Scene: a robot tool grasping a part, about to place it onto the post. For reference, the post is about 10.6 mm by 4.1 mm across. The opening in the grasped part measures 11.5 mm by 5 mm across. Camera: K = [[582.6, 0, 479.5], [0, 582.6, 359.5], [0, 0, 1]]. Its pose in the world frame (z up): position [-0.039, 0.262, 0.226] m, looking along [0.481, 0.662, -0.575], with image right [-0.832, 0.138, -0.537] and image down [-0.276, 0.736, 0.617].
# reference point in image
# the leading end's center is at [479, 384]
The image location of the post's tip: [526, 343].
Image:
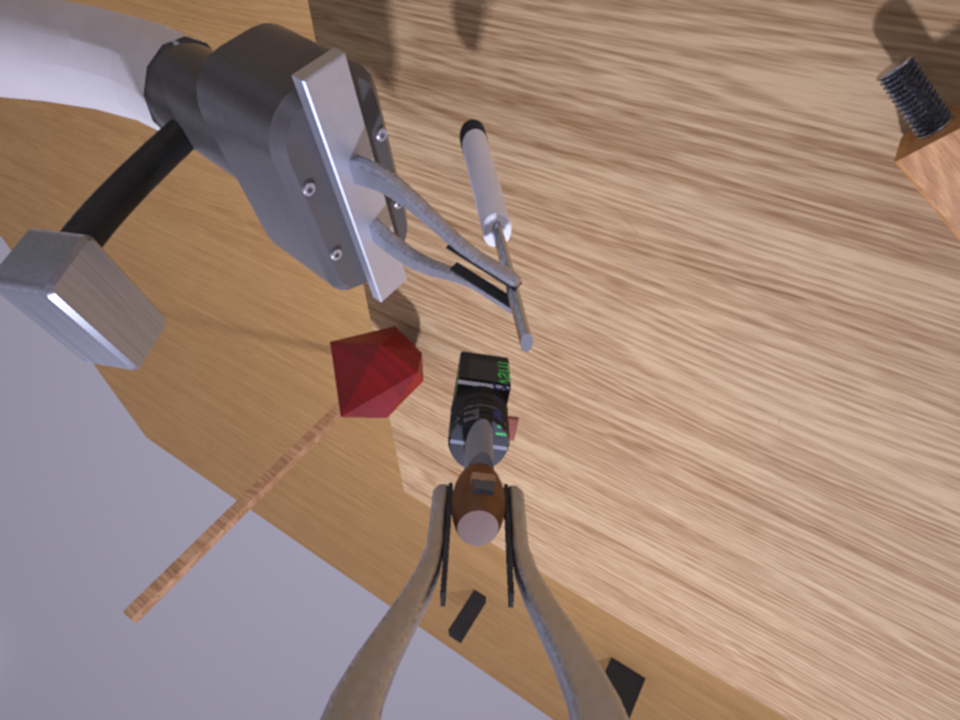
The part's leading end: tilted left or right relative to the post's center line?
Right
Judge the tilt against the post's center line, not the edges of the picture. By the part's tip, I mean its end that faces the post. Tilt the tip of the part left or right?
Left
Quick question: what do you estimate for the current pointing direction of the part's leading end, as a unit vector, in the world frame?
[0.55, 0.24, -0.80]
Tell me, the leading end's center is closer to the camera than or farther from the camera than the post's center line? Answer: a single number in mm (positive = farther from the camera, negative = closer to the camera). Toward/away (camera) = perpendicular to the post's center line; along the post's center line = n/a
-5.8
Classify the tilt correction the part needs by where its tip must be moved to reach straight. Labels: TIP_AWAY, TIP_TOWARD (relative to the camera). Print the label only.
TIP_TOWARD
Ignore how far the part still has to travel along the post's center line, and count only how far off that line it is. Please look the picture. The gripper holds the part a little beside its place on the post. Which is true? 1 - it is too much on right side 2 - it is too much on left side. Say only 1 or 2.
2
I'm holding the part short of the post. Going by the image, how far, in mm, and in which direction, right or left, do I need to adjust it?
16.9 mm, right
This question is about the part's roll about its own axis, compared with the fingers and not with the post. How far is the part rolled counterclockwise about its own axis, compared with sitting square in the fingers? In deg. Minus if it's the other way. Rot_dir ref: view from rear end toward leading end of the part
-8
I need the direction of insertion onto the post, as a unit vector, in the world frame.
[0.63, -0.29, -0.72]
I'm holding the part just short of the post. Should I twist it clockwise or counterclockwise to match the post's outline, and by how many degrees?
Counterclockwise, 16 degrees.
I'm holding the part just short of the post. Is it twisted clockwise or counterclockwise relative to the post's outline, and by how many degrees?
Clockwise, 16 degrees.
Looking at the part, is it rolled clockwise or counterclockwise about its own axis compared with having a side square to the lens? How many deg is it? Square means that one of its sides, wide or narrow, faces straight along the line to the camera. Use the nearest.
Clockwise, 9°
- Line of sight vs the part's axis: 30°
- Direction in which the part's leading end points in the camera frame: [0.00, -0.46, 0.89]
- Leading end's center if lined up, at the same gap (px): [536, 380]
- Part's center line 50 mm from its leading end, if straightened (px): [513, 554]
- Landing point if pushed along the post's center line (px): [471, 345]
